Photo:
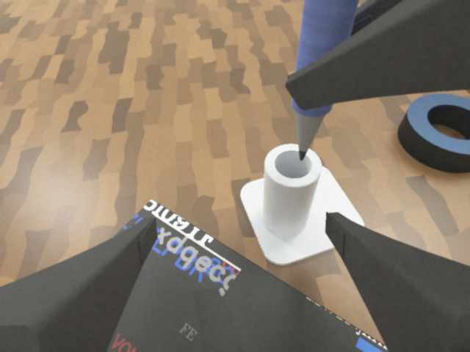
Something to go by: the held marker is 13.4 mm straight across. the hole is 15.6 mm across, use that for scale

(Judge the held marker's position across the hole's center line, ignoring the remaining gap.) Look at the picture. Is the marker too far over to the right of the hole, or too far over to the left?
right
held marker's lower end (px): (301, 159)
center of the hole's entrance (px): (293, 163)
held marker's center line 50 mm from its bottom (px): (323, 39)
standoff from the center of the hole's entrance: 4.0 mm
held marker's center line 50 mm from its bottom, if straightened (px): (324, 40)
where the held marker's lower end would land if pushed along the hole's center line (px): (300, 166)
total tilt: 1 deg
